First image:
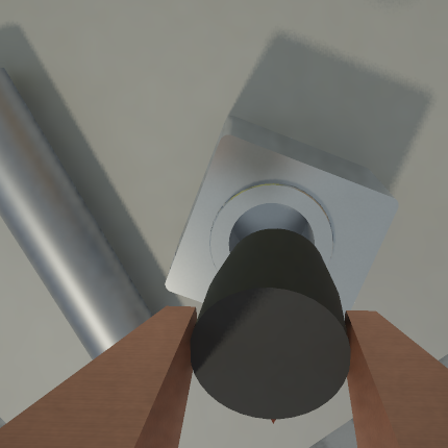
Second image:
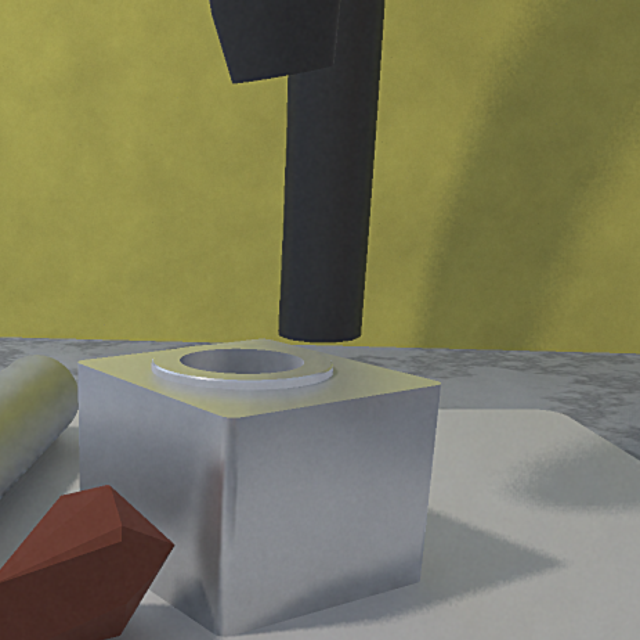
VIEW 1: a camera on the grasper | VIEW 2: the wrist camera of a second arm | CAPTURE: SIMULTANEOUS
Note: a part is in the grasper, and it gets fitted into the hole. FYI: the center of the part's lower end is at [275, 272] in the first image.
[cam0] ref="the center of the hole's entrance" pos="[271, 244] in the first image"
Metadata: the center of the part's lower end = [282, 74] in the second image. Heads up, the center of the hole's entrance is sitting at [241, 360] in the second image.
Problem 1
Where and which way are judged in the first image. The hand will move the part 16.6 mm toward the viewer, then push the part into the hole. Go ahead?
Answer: Not yet. That move goes the wrong way. Tilt the part's tail end 6° to the right and 9° toward the viewer, pivoting on its leading end. Shift the part 16.6 mm away from the viewer. Then push it straight in.
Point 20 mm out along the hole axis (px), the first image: [274, 265]
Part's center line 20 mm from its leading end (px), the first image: [272, 321]
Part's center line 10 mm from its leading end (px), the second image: [278, 28]
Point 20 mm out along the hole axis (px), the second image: [244, 278]
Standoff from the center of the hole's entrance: 66.4 mm
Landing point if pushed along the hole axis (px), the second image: [269, 349]
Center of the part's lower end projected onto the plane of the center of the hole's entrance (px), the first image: [267, 199]
